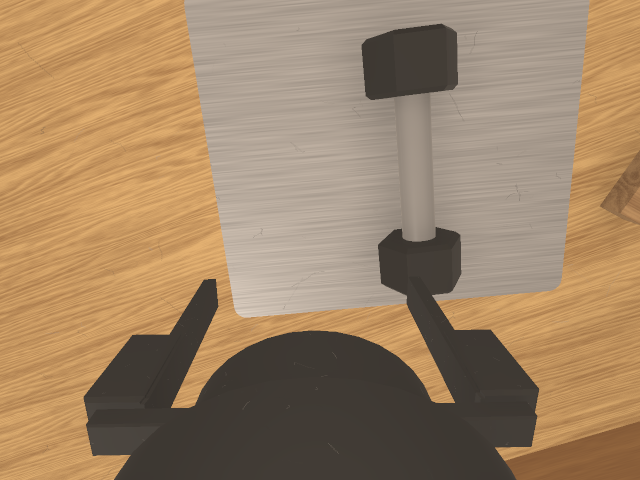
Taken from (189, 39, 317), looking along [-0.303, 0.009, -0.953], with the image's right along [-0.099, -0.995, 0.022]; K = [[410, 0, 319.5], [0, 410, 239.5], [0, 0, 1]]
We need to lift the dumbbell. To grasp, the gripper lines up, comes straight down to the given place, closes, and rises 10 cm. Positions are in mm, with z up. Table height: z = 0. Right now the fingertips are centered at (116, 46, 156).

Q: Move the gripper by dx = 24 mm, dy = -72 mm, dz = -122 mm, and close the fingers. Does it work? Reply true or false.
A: false

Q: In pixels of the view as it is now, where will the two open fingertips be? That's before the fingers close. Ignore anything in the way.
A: (353, 174) and (469, 173)

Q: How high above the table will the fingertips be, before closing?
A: 34 mm

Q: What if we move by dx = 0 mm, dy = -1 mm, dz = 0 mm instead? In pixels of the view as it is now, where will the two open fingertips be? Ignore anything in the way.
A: (218, 291) and (408, 289)

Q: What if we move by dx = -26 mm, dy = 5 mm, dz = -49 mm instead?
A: (235, 297) and (379, 295)

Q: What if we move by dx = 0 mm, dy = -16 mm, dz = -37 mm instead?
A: (264, 259) and (422, 257)

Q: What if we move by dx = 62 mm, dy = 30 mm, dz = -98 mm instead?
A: (185, 136) and (318, 136)
